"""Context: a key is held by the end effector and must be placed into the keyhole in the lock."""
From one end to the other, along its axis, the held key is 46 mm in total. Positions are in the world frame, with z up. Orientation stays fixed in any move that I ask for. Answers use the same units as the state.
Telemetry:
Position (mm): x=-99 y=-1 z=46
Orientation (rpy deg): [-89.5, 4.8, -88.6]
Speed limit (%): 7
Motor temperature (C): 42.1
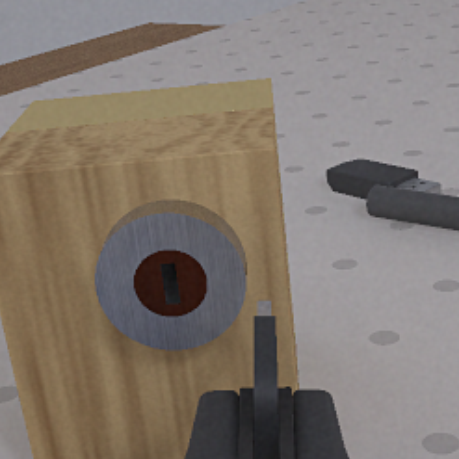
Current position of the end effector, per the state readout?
x=-99 y=-1 z=46

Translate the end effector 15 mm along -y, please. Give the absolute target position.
x=-99 y=-16 z=46
